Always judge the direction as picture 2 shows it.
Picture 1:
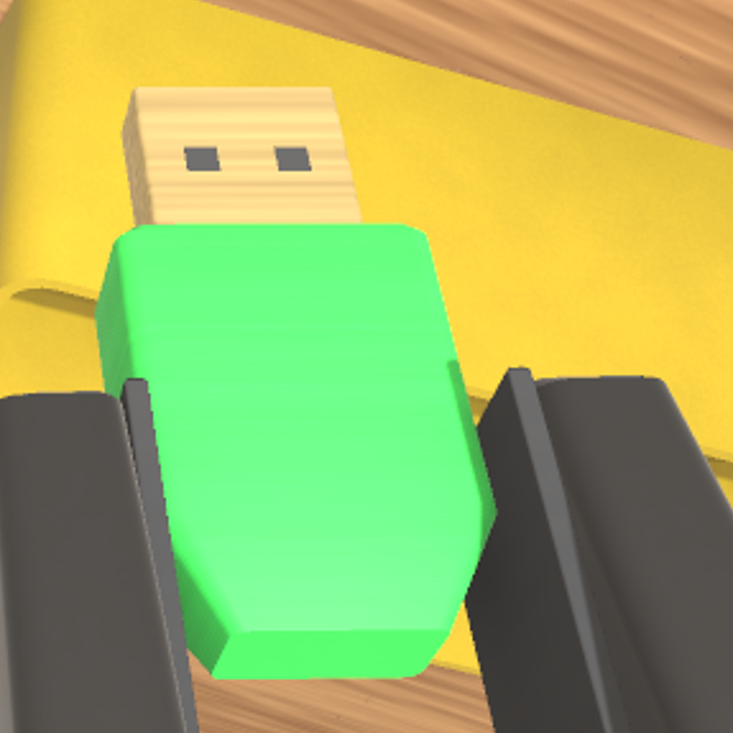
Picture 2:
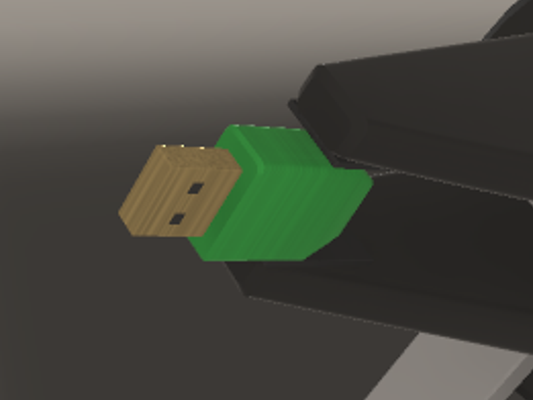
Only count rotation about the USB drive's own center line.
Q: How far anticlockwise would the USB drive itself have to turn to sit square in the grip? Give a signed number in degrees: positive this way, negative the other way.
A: -2.3
